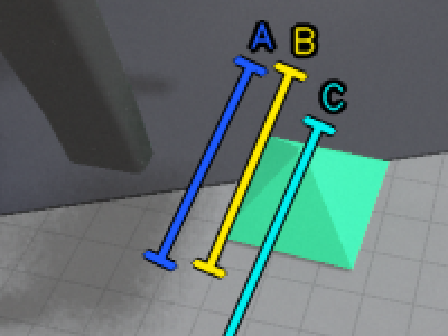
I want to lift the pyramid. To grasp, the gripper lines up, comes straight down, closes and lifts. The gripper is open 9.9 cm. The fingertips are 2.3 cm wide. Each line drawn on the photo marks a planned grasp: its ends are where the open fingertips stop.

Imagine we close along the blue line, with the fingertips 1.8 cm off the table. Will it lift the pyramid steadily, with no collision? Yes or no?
No
